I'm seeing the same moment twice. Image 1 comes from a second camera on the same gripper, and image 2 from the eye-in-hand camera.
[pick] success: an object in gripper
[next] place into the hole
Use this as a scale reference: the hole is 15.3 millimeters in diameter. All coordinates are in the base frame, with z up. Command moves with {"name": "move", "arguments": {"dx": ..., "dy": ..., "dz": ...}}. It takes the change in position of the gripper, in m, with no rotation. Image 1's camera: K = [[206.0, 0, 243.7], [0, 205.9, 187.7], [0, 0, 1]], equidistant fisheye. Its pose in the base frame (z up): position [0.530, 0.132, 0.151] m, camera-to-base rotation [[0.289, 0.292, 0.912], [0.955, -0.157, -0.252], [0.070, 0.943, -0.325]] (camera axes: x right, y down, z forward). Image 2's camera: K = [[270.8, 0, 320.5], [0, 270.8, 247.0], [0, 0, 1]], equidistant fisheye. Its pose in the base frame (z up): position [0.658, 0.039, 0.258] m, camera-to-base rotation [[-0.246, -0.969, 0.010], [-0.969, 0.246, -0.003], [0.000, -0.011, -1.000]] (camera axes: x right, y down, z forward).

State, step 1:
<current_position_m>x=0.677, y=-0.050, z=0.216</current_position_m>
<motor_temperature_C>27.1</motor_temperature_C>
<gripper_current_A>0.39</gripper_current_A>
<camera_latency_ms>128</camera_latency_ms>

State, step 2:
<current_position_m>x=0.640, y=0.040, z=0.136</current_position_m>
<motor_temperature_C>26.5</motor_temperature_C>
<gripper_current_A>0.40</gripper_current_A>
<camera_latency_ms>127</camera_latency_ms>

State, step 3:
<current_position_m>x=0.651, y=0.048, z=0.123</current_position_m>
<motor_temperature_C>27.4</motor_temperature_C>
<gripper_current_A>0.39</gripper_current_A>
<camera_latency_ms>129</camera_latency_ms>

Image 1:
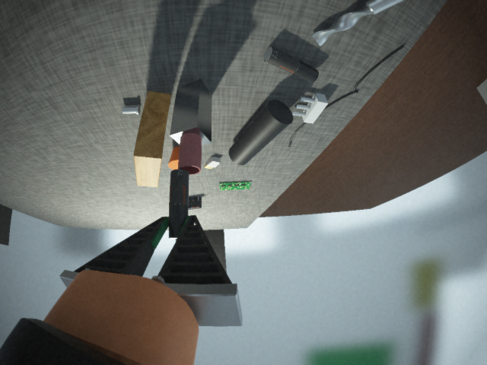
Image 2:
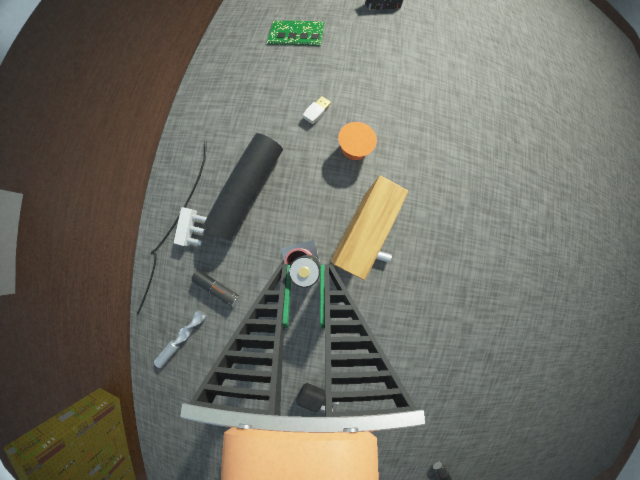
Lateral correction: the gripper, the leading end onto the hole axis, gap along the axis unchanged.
{"name": "move", "arguments": {"dx": 0.004, "dy": 0.006, "dz": 0.000}}
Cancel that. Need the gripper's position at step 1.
x=0.677, y=-0.050, z=0.216
